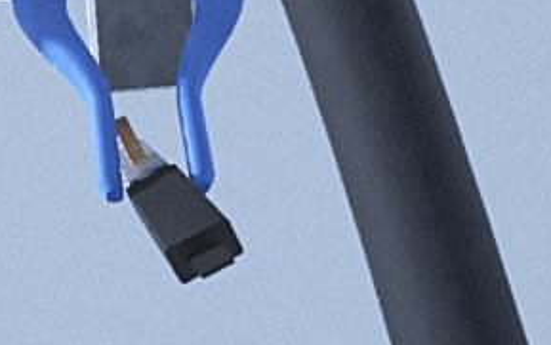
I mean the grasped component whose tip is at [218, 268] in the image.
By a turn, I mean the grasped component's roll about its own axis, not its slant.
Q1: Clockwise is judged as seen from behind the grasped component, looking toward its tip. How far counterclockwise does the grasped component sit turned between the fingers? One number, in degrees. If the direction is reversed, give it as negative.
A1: -22
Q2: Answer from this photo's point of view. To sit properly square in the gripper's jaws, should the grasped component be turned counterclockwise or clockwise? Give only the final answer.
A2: Clockwise
